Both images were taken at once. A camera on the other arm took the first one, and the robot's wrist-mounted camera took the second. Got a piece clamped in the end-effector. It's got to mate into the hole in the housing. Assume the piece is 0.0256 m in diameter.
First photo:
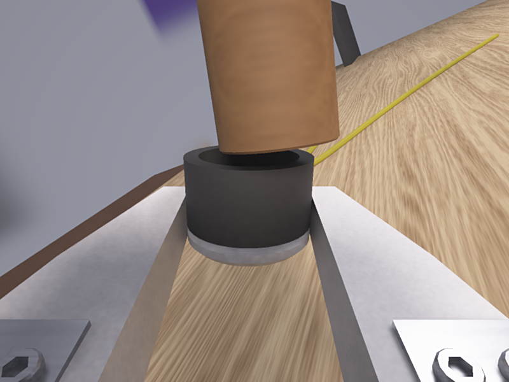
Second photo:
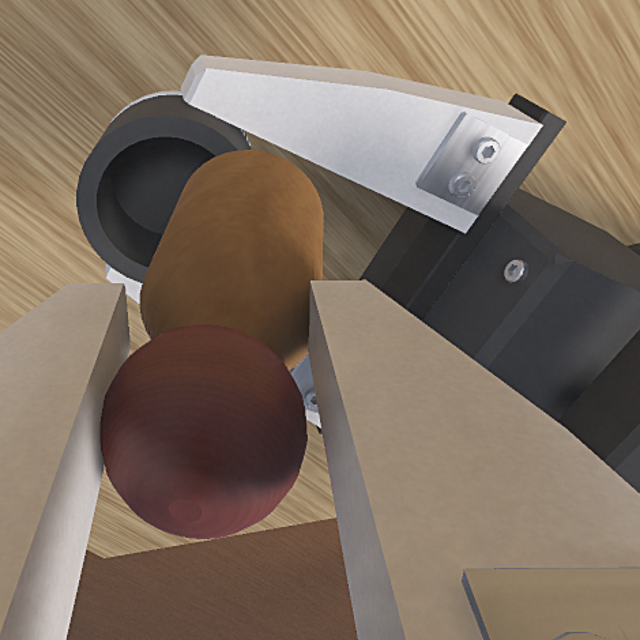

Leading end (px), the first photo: (278, 144)
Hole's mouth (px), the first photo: (249, 154)
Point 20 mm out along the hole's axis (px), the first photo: (249, 73)
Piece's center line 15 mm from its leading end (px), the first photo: (270, 71)
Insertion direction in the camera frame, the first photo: [-0.01, 0.96, 0.30]
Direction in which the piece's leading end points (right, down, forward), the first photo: [0.13, 0.97, 0.23]
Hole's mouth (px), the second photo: (167, 206)
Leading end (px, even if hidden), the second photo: (250, 217)
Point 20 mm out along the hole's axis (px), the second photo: (157, 251)
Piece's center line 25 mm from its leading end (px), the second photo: (233, 293)
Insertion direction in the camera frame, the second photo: [0.01, -0.43, 0.90]
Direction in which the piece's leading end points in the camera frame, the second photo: [0.13, -0.50, 0.85]
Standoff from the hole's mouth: 5.1 mm
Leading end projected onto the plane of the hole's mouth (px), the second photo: (249, 207)
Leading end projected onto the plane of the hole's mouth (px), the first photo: (278, 167)
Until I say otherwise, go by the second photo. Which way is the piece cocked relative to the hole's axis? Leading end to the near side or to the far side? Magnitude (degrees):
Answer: 6 degrees to the near side
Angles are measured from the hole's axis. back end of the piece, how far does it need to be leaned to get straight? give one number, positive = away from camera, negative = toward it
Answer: -6°
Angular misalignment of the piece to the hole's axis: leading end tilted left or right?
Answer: Right
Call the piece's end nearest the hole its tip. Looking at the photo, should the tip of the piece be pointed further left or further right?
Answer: It should be pointed further left.
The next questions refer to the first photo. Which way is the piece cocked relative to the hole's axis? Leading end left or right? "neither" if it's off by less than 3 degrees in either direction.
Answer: Right
